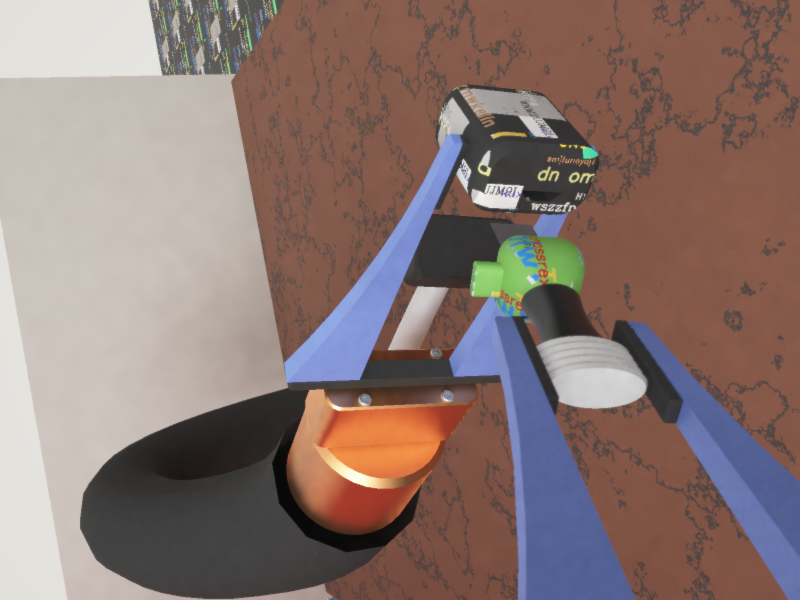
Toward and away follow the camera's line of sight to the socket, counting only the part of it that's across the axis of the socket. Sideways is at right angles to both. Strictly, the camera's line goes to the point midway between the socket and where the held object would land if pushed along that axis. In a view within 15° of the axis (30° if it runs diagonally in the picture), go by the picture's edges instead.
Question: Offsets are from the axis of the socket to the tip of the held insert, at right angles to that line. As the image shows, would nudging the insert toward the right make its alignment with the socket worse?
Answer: No
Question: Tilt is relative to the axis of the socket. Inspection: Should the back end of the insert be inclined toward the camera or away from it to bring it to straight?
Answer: The back end should be inclined 18° away from the camera.
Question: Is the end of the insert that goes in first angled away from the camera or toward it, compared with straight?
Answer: away
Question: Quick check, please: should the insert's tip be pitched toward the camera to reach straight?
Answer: Yes
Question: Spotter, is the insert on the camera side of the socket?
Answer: Yes
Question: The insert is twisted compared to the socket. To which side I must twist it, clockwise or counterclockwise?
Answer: Clockwise
